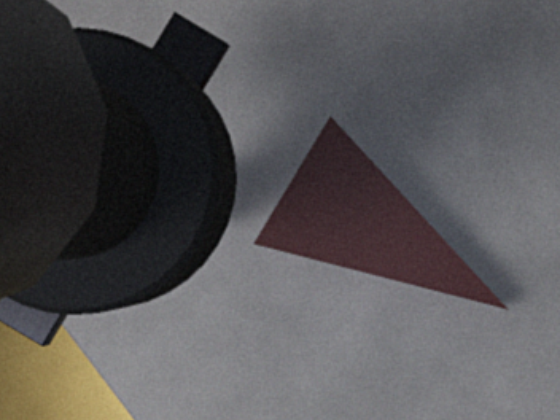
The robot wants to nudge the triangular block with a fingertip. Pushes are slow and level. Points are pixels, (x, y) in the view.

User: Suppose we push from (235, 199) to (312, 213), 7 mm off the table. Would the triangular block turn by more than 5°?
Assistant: No.
